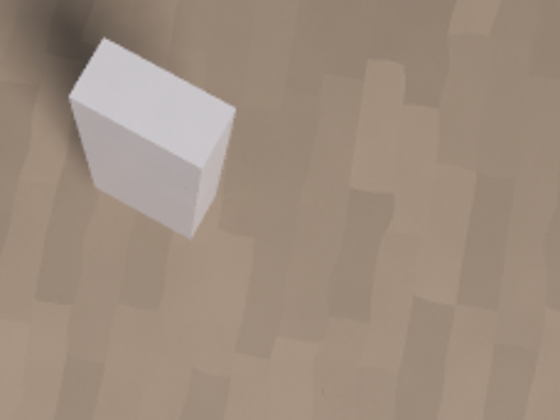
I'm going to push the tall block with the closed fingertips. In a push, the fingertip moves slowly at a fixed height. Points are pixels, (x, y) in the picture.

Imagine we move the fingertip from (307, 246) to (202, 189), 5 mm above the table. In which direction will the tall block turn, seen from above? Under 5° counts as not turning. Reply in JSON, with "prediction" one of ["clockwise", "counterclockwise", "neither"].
{"prediction": "counterclockwise"}
